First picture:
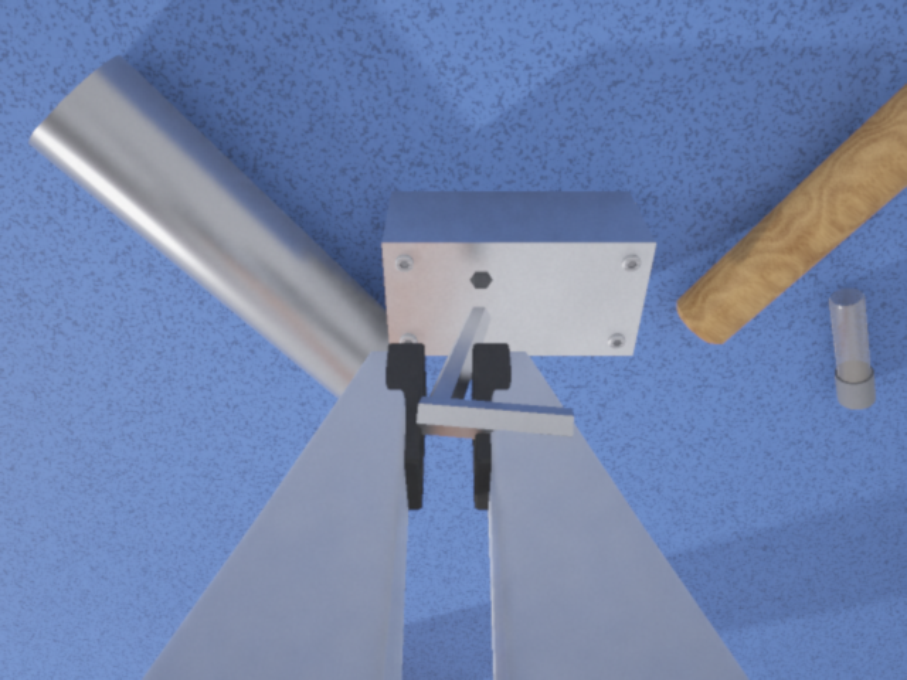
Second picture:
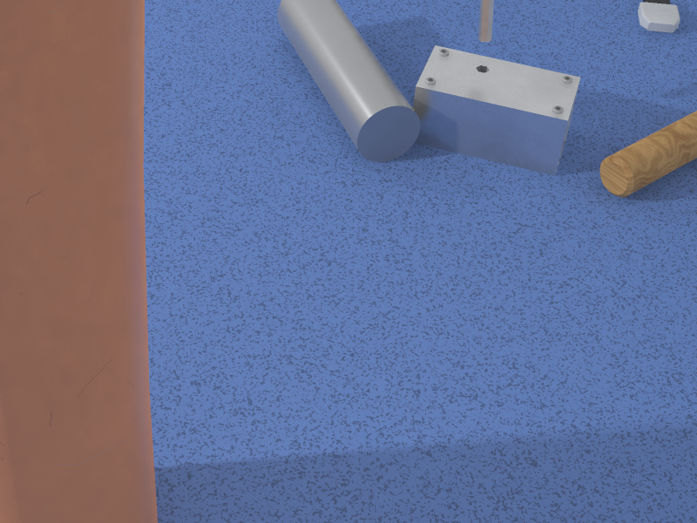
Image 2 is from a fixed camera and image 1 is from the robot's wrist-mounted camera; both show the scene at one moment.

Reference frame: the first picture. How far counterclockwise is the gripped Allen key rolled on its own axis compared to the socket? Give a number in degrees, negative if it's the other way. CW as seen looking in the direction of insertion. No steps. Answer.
0

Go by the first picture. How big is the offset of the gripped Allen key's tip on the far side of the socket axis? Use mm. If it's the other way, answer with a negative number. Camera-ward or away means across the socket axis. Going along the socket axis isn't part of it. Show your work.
The first picture: tip at (479, 316), socket at (481, 280)
The second picture: tip at (484, 40), socket at (482, 69)
Let g be the gap along the axis, d the offset away from the first picture's camera, and s the offset to the right in the first picture
s ≈ -1.1 mm
In the first picture it looks 8.9 mm out along the axis: 0.53 g + 0.85 d + 0.01 s = 8.9
In the second picture it looks 12.5 mm out along the axis: 0.84 g - 0.54 d - 0.03 s = 12.5
Solving: g = 15.4 mm, d = 0.9 mm
=> 0.9

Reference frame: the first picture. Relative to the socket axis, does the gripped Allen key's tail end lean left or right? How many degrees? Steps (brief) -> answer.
Tip at (479, 316)
50 mm back along its center line: (448, 393)
If it were straight, that would be at (487, 472)
The difference has a component of 33.4 px left
At about 5.62 px/mm, that's 33.4 / 5.62 = 5.9 mm
Its tail end leans asin(5.9 / 50) = 7° that way, so its tip points right
=> 7° left

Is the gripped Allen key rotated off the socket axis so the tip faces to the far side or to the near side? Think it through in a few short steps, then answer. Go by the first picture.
Tip at (479, 316)
50 mm back along its center line: (448, 393)
If it were straight, that would be at (487, 472)
The difference has a component of 67.5 px to the near side
At about 4.0 px/mm, that's 67.5 / 4.0 = 16.9 mm
Its tail end leans asin(16.9 / 50) = 20° that way, so its tip points to the far side
=> far side

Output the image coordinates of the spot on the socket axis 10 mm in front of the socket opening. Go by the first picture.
(482, 301)

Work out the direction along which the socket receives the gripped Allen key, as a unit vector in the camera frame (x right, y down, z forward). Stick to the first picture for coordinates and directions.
[0.00, -0.60, 0.80]

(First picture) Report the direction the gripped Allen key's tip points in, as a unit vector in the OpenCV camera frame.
[0.14, -0.30, 0.94]

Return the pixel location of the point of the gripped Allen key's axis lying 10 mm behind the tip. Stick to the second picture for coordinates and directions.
(486, 18)

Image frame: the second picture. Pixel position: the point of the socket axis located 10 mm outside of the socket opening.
(485, 50)

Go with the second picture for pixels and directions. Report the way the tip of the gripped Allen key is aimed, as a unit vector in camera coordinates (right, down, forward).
[-0.02, 0.93, 0.38]

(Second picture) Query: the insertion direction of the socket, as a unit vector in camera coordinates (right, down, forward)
[-0.06, 0.73, 0.68]

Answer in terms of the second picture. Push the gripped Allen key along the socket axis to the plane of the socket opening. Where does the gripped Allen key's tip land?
(480, 69)

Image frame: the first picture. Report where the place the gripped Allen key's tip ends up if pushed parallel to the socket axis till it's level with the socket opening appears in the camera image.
(477, 283)

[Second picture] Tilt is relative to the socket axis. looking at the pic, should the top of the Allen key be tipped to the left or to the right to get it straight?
right

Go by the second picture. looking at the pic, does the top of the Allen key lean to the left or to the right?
left

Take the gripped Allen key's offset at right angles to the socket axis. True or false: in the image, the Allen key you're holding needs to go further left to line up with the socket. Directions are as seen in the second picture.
False

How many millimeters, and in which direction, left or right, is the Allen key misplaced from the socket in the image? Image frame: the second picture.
1.1 mm, left
